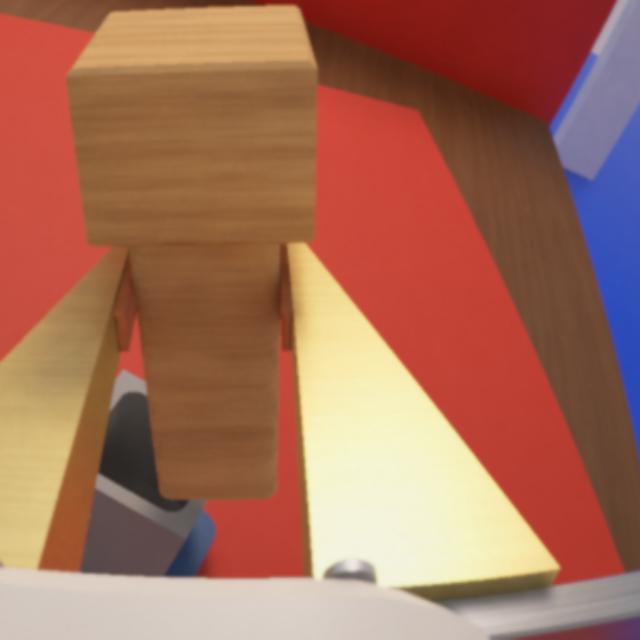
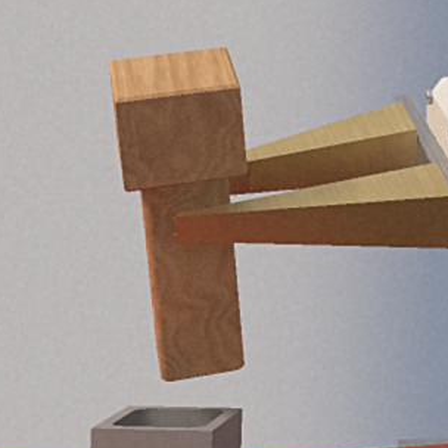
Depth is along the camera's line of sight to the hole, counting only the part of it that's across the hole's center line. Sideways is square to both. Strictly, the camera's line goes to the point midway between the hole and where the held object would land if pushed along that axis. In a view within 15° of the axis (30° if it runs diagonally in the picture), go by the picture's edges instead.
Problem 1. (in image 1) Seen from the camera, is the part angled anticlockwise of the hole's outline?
Yes
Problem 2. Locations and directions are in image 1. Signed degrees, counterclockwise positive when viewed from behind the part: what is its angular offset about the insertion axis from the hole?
+20.3
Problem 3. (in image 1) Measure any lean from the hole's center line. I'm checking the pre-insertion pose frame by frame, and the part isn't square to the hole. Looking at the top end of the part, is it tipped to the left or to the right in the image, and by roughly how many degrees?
To the left, about 20.7°
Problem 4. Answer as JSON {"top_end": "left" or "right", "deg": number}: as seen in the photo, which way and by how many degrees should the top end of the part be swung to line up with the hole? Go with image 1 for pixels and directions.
{"top_end": "right", "deg": 20.7}
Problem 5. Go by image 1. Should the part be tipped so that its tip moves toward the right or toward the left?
Its tip should move toward the left.
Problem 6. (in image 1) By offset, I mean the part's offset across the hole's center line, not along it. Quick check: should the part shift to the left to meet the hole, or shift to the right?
It should shift to the left.
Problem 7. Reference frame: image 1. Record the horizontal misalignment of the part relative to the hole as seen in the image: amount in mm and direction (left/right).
15.7 mm right
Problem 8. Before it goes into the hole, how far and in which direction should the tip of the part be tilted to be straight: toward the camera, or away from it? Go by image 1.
2.7° away from the camera
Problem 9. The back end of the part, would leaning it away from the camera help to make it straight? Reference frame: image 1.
No
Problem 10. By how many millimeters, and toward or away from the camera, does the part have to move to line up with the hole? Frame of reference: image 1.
6.0 mm away from the camera.
